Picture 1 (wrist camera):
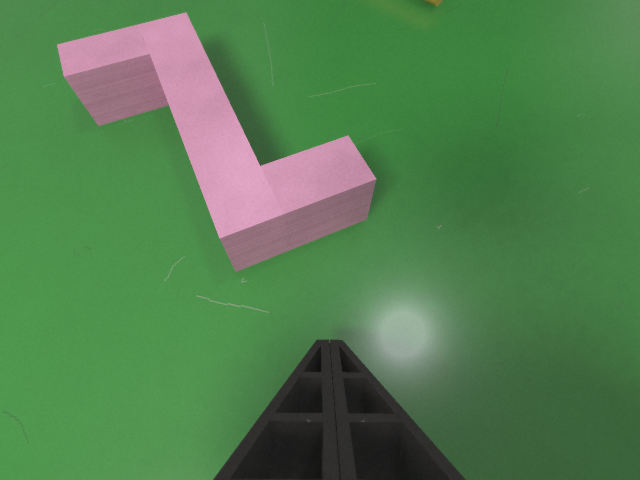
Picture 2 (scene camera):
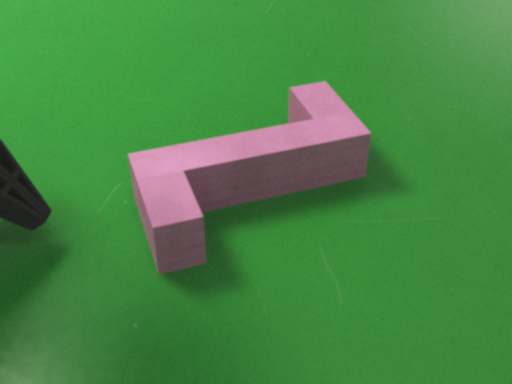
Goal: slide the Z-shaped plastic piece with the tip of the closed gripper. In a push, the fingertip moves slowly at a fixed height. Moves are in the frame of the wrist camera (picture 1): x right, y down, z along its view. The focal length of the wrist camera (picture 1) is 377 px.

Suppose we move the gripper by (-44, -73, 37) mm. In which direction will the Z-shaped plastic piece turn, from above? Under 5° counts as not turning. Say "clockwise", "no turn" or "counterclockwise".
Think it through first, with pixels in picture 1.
The push goes from (329, 354) to (227, 164).
In picture 1, it goes mostly up.
The center of mass is at (208, 130).
The push's line passes through the center of mass.
Pushing up, through the center of mass, slides it with almost no turn.
Answer: no turn

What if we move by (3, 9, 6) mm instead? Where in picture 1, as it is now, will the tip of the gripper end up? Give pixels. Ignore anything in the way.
(336, 374)

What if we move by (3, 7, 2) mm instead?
(339, 372)
